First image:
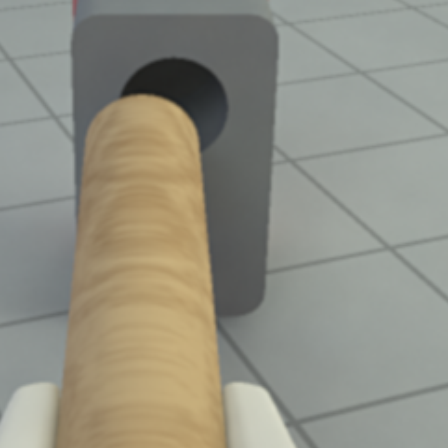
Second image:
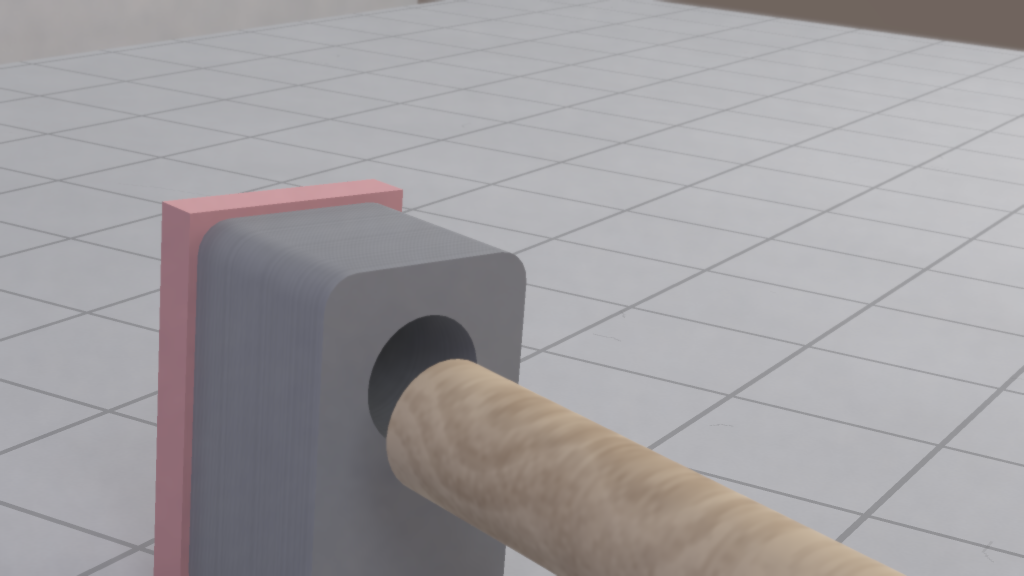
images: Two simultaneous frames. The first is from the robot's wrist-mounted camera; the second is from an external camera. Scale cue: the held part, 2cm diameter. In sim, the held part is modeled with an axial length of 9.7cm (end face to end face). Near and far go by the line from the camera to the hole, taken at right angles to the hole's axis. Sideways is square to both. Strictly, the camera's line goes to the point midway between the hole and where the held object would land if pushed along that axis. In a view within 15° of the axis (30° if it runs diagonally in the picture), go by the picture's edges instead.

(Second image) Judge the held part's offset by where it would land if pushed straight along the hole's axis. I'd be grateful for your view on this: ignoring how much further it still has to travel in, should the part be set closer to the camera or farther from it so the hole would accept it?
farther
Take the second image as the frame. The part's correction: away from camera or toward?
Away from the camera.
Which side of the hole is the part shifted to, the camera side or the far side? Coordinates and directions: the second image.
The camera side, 4.0 mm.
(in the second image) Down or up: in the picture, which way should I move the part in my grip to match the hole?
up
